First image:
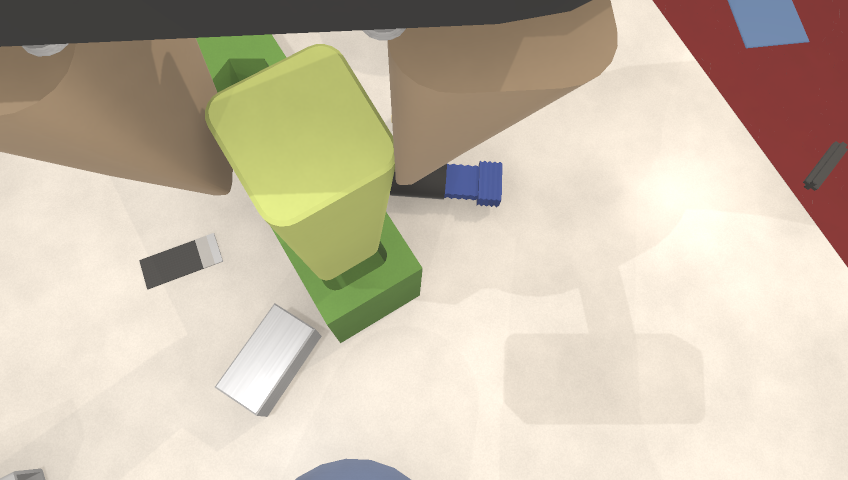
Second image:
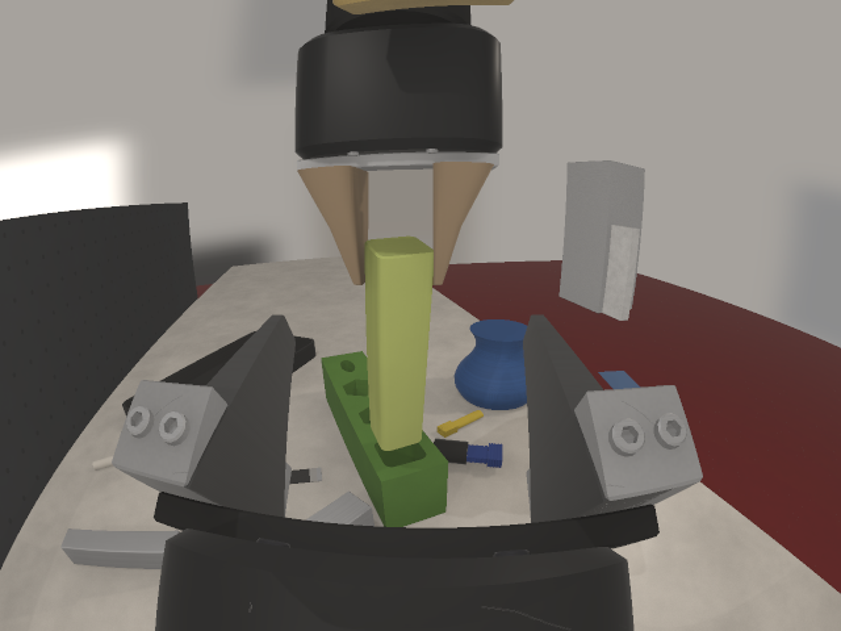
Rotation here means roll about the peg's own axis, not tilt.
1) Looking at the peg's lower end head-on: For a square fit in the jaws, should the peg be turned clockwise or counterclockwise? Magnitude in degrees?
28 degrees counterclockwise
